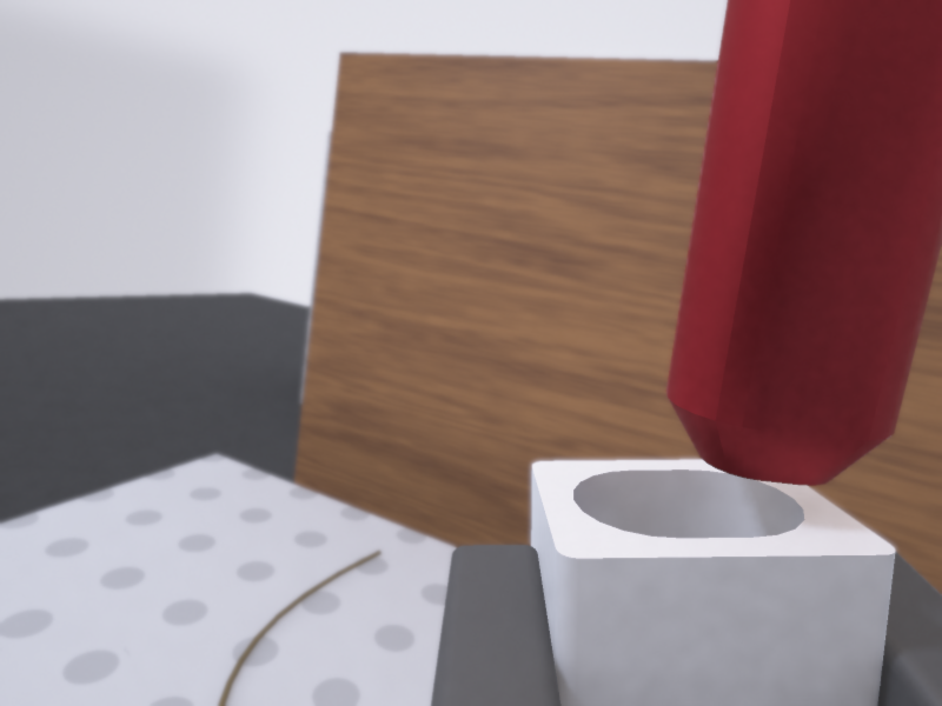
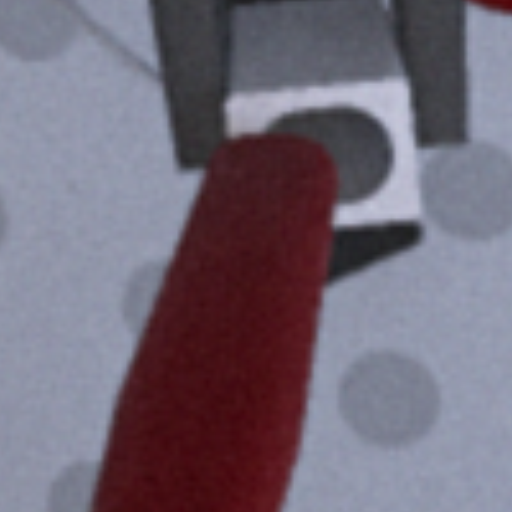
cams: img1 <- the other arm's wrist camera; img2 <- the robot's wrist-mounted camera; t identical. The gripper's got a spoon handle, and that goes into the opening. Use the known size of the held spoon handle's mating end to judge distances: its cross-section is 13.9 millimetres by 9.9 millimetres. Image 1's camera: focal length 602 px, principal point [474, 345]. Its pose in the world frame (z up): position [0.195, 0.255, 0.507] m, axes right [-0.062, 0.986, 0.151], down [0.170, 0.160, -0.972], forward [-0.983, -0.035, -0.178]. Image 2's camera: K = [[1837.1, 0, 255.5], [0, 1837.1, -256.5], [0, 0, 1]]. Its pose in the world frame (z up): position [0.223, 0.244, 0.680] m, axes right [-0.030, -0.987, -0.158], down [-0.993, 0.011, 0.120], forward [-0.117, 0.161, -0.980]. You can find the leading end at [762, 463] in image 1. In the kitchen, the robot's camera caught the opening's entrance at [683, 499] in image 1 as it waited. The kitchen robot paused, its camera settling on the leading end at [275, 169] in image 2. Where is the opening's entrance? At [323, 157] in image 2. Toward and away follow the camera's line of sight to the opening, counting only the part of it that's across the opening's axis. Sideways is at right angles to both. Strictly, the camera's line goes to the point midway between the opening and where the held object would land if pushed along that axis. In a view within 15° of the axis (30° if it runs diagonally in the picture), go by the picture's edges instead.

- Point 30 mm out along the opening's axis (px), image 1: [708, 34]
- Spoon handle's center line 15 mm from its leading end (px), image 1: [807, 241]
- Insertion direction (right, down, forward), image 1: [0.01, 0.99, 0.16]
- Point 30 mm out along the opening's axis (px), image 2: [335, 272]
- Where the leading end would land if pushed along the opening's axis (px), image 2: [275, 160]
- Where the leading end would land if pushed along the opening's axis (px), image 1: [759, 499]

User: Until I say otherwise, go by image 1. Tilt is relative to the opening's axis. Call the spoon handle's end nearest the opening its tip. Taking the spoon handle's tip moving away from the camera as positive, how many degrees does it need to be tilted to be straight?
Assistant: -2°

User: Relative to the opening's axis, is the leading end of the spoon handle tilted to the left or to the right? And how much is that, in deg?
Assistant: 6 deg left

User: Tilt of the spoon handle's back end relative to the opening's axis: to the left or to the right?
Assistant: Right

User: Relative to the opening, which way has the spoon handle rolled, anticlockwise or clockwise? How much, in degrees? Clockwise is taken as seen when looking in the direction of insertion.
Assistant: 6 deg clockwise

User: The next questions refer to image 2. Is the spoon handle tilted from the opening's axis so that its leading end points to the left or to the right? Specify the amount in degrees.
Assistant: 5 deg right

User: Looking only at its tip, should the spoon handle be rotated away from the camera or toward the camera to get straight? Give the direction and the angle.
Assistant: Toward the camera, 4°

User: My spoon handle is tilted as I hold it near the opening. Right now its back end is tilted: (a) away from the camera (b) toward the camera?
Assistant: b
